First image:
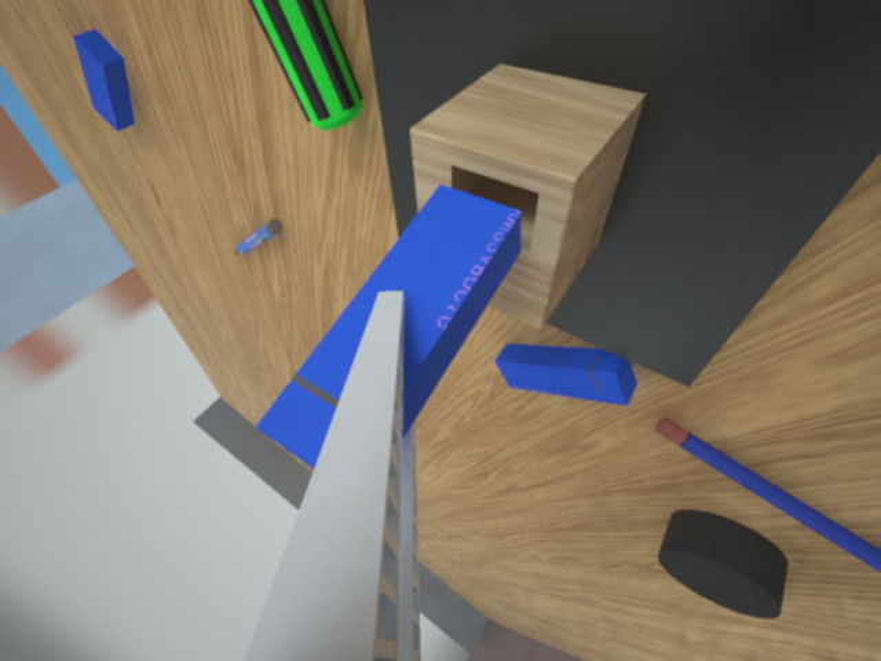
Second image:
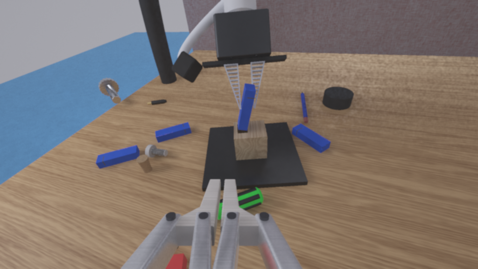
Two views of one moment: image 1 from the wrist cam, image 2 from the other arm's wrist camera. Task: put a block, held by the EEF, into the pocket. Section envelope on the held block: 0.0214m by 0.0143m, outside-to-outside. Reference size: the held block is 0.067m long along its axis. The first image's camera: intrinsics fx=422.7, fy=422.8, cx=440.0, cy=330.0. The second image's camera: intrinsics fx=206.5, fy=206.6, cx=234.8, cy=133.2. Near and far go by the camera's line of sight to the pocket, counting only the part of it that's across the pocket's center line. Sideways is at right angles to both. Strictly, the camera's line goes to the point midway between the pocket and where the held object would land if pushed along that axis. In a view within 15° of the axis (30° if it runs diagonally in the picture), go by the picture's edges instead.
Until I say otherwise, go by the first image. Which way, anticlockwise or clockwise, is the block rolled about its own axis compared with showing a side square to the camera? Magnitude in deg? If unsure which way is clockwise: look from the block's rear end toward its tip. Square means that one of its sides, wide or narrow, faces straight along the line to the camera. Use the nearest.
27 deg anticlockwise
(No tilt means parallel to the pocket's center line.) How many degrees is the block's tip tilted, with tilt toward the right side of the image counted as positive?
-8°
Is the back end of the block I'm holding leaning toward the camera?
No.
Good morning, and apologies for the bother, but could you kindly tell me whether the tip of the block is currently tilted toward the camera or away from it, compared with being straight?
Toward
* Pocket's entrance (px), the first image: (491, 208)
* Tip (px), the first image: (482, 217)
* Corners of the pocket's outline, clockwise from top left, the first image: (451, 164), (539, 193), (530, 249), (452, 220)
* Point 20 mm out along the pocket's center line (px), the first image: (447, 254)
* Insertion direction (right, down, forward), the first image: [0.56, -0.66, 0.50]
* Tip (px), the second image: (242, 126)
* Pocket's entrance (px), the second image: (242, 128)
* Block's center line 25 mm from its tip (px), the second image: (245, 112)
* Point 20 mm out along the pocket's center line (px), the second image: (241, 118)
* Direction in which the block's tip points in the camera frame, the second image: [-0.14, 0.78, 0.60]
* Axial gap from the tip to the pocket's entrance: 4.5 mm
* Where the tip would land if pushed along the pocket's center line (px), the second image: (242, 128)
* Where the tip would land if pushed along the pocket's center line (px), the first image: (491, 208)
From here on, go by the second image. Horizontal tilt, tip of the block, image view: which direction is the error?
Left
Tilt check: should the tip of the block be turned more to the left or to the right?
right
